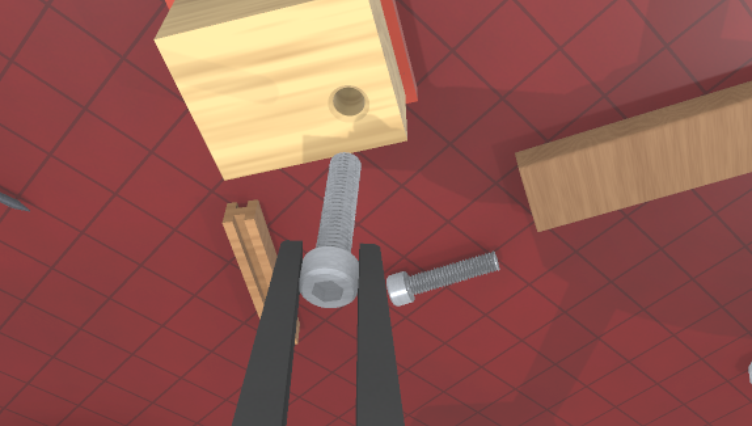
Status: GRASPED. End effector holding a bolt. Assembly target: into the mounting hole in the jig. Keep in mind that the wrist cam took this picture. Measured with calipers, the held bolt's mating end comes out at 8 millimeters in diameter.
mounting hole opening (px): (348, 104)
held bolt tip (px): (345, 164)
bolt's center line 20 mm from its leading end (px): (338, 218)
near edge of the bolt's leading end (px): (346, 151)
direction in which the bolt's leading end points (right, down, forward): [0.01, -0.73, 0.68]
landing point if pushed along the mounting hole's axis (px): (348, 119)

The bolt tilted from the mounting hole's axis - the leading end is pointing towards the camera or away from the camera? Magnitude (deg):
5° towards

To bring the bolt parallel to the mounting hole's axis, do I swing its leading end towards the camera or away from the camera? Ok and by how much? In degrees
5° away

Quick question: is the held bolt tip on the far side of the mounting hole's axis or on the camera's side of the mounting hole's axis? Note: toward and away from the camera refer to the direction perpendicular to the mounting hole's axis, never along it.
far side

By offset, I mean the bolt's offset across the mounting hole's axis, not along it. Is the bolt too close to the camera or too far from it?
Too far

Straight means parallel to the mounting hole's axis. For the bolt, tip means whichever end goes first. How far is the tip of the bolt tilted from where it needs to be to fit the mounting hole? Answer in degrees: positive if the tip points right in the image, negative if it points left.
+3°

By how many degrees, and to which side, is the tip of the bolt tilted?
3° to the right
